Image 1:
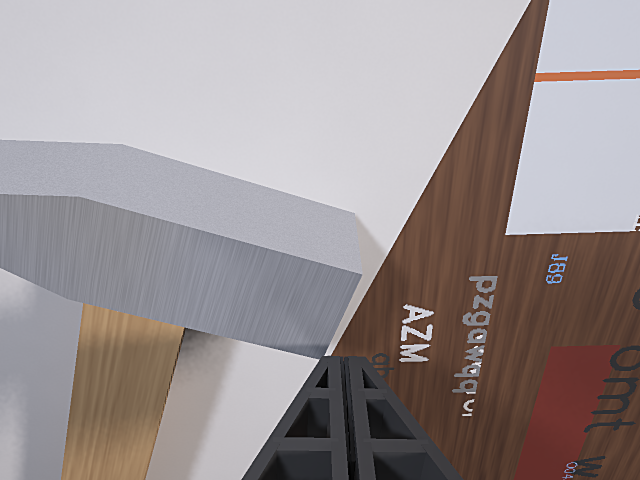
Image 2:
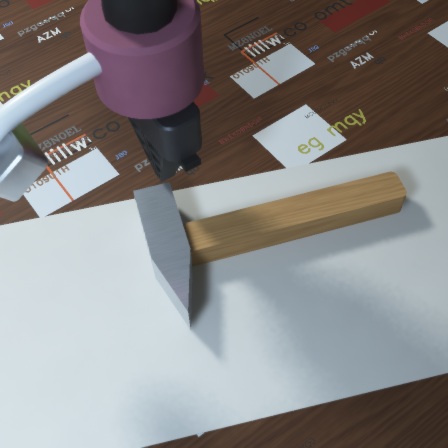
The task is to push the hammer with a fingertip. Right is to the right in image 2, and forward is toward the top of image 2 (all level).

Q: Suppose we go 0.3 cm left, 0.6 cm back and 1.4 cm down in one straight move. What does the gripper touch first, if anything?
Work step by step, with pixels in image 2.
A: Path of the gripper's tip: (164, 174) to (162, 191)
Height above the table: 3.4 cm to 2.0 cm
After 0.6 cm, a finger hits the hammer at (158, 184).
Answer: The hammer
